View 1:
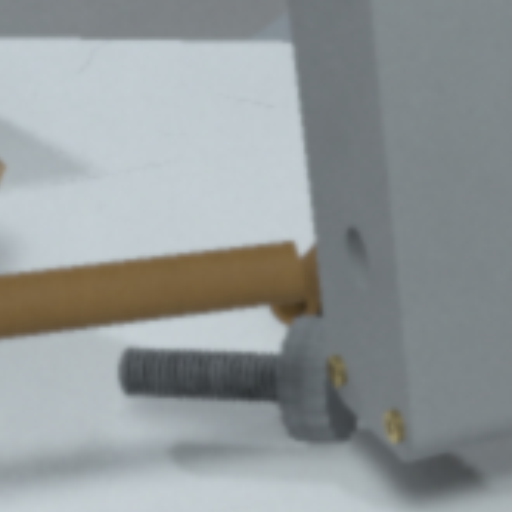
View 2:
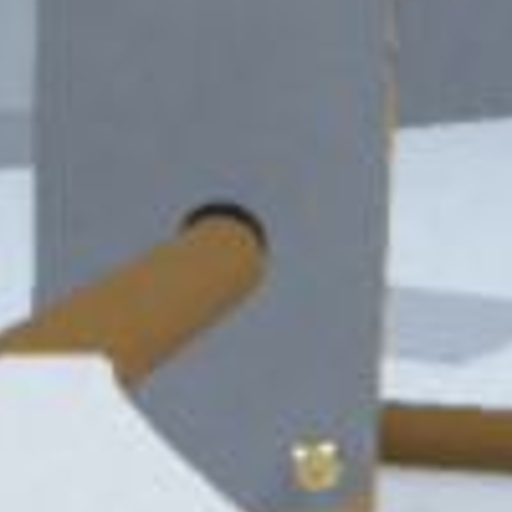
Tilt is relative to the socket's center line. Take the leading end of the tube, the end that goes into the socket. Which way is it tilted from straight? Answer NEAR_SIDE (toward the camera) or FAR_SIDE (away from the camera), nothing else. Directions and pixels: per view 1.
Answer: NEAR_SIDE
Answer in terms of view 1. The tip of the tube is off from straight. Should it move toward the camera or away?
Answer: away
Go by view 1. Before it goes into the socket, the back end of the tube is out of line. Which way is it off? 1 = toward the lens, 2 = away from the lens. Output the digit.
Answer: 2
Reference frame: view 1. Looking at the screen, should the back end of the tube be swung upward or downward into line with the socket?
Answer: downward
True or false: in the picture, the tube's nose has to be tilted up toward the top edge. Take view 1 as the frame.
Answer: True
